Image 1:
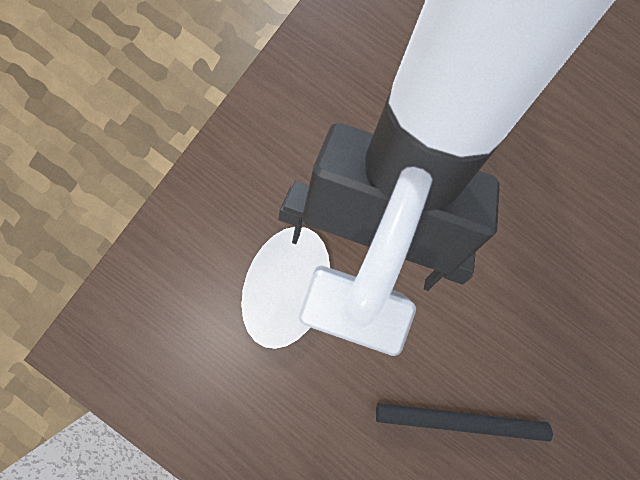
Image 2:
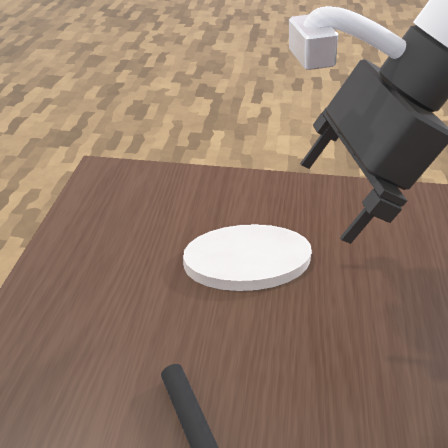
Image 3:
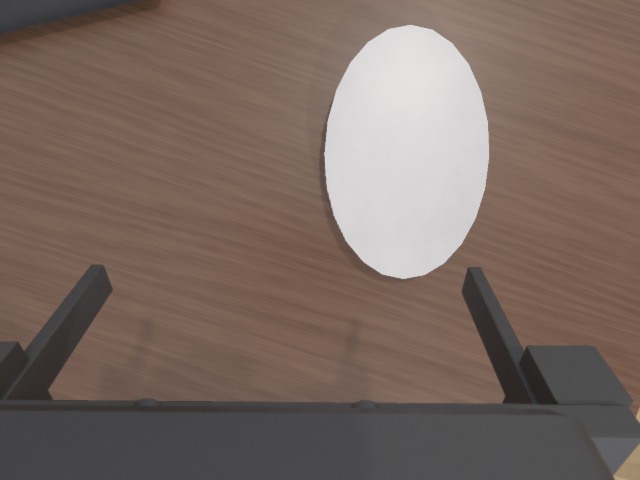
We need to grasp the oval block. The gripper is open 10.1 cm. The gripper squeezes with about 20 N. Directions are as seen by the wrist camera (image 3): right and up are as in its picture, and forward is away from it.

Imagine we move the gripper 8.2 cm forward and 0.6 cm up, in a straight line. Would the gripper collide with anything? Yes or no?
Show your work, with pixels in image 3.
Path of the gripper's tip: (286, 278) to (301, 250)
Height above the table: 10.4 cm to 2.2 cm
Nothing is in the way.
Answer: No

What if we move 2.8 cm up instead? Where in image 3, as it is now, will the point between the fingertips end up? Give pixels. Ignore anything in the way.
(286, 181)
